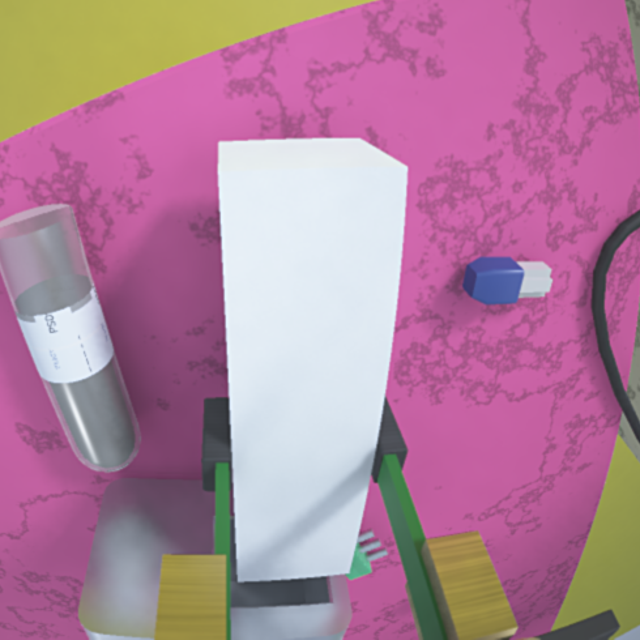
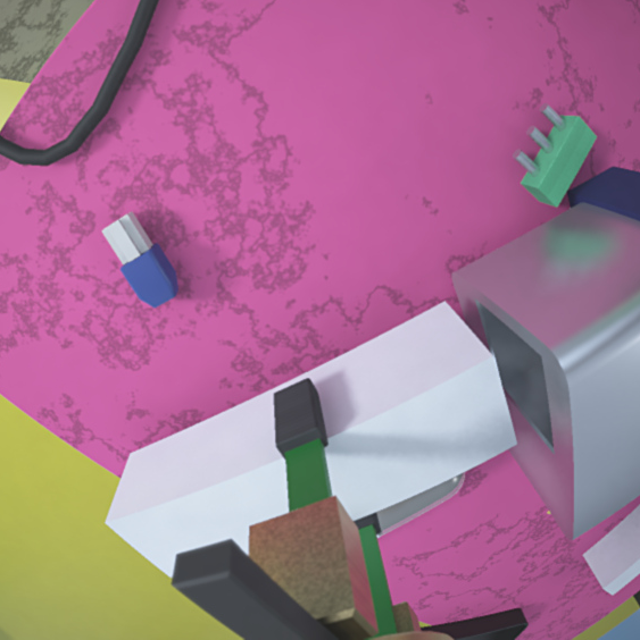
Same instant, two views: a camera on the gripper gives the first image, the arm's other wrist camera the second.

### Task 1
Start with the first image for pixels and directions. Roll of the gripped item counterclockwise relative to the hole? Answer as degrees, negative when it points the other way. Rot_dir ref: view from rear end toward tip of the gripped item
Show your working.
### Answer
Across its tip, its midline runs from (236, 539) to (340, 531)
Matched to the hole, that would run from (236, 539) to (340, 532)
So it's rolled about 0°
=> 0
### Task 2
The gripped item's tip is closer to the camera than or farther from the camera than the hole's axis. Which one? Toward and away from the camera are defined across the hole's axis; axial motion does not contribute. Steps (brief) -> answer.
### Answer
The first image: tip at (288, 536), hole at (269, 558)
The second image: tip at (482, 370), hole at (516, 374)
Let g be the gap along the axis, d the offset away from the first image's camera, and s the offset to the right in the first image
s ≈ 6.2 mm
In the first image it looks 9.5 mm out along the axis: 0.53 g + 0.85 d - 0.02 s = 9.5
In the second image it looks 10.1 mm out along the axis: 0.96 g + 0.17 d - 0.23 s = 10.1
Solving: g = 11.2 mm, d = 4.3 mm
=> farther
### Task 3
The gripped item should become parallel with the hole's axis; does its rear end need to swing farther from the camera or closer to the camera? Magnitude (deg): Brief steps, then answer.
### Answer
If it were straight, the gripped item would be seen about 35° from end-on
It's seen about 37° from end-on
Its rear end leans 37 - 35 = 2° farther from the camera, so its tip points closer to the camera
=> closer, 2 deg
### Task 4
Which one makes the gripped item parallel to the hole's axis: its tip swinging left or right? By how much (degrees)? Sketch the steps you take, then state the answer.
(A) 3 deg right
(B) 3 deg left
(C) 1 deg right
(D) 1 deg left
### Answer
Tip at (288, 536)
50 mm back along its center line: (295, 444)
If it were straight, that would be at (301, 449)
The difference has a component of 7.0 px left
At about 3.1 px/mm, that's 7.0 / 3.1 = 2.3 mm
Its rear end leans asin(2.3 / 50) = 3° that way, so its tip points right
=> B
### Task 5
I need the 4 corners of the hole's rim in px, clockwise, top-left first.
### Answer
(215, 517), (317, 514), (330, 601), (214, 605)
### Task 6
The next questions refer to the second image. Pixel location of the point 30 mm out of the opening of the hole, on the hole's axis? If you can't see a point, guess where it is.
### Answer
(443, 414)
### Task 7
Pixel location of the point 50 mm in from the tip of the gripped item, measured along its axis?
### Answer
(354, 434)
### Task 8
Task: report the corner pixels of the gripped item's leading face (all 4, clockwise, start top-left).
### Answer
(444, 301), (492, 355), (517, 444), (474, 380)
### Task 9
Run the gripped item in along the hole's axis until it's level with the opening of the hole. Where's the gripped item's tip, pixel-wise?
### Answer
(508, 355)
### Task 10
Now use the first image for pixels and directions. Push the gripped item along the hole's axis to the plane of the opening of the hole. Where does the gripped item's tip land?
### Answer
(286, 551)
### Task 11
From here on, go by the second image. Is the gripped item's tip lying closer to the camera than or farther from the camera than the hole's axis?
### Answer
closer
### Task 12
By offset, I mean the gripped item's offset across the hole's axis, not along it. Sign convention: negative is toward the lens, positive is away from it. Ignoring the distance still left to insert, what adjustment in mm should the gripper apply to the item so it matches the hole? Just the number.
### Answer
2.3
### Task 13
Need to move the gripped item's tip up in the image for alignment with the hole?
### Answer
no
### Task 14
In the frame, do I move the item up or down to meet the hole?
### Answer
down
